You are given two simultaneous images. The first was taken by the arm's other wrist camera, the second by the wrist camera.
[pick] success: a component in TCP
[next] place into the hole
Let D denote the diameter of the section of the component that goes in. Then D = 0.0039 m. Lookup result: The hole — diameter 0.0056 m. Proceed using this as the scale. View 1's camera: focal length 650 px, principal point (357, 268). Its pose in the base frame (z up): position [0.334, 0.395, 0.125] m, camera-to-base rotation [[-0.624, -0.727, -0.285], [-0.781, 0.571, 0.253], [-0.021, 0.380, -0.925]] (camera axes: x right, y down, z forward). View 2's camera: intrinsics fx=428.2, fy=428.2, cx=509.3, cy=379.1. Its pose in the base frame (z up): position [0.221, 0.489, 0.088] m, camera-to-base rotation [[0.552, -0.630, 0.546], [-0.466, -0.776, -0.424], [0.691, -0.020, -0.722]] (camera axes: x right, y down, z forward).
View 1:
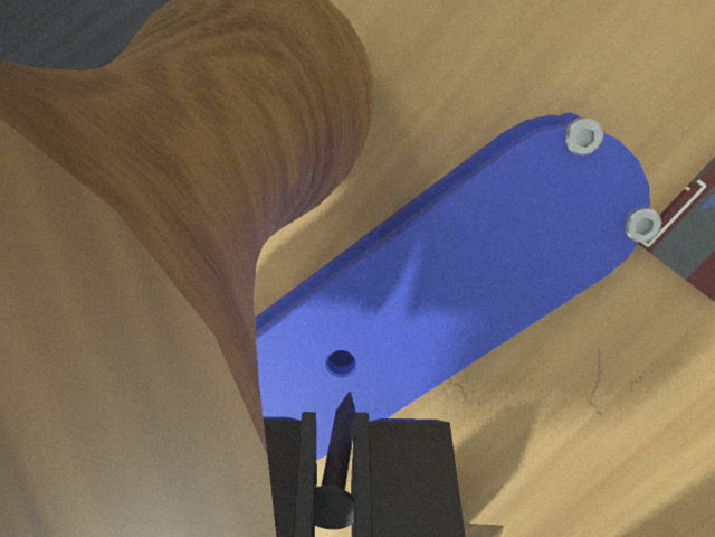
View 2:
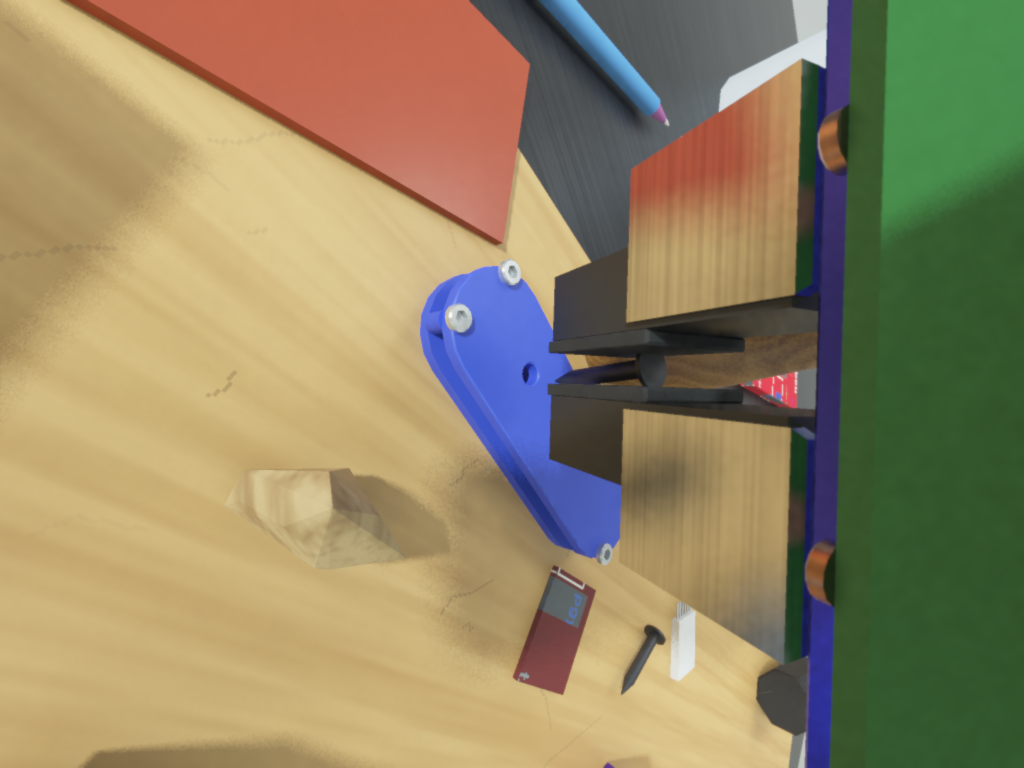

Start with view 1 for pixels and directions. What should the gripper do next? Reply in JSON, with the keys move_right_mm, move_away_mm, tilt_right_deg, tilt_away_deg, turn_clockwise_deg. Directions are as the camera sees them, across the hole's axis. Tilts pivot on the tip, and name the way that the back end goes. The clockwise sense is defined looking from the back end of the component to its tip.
{"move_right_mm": -2.0, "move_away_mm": -0.8, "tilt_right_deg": 4, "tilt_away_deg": -7, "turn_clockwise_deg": 0}
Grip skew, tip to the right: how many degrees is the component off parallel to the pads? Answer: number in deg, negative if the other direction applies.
7
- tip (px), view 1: (349, 392)
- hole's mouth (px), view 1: (341, 363)
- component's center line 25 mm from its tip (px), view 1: (331, 498)
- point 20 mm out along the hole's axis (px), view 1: (336, 423)
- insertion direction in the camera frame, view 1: [0.02, -0.38, 0.92]
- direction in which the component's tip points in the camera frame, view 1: [0.10, -0.49, 0.87]
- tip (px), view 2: (555, 381)
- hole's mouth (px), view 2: (531, 374)
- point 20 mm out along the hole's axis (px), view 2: (596, 371)
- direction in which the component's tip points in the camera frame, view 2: [-0.60, 0.10, 0.80]
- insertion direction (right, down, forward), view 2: [-0.69, 0.02, 0.72]
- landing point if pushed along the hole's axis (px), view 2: (528, 381)
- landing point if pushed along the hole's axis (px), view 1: (351, 367)
